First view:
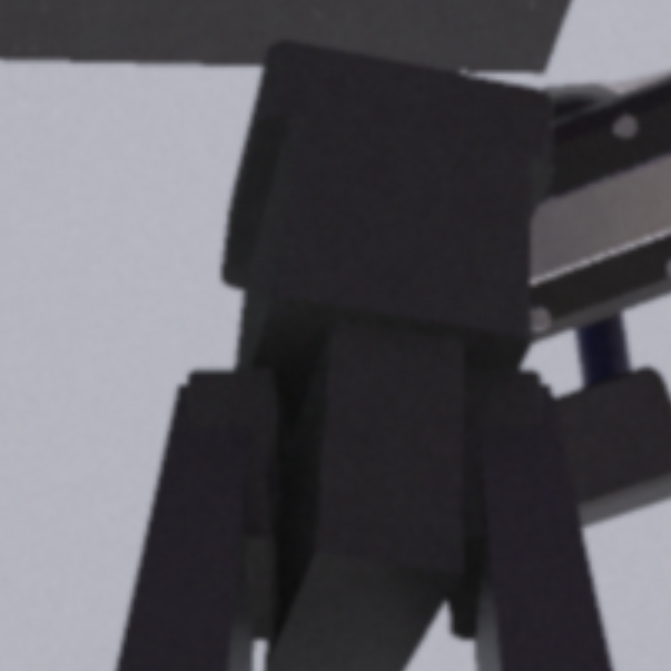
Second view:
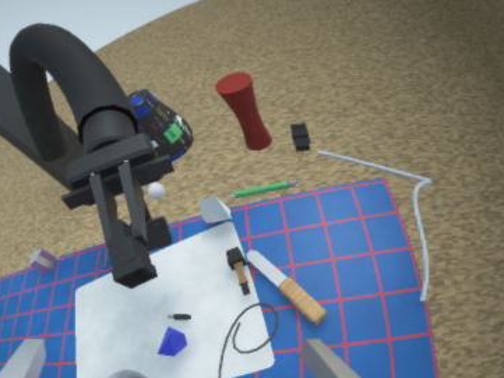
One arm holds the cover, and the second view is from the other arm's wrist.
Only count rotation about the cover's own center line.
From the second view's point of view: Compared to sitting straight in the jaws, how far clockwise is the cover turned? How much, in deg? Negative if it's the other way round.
-12.3
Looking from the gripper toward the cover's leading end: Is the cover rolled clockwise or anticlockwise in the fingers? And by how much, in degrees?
12.3° clockwise
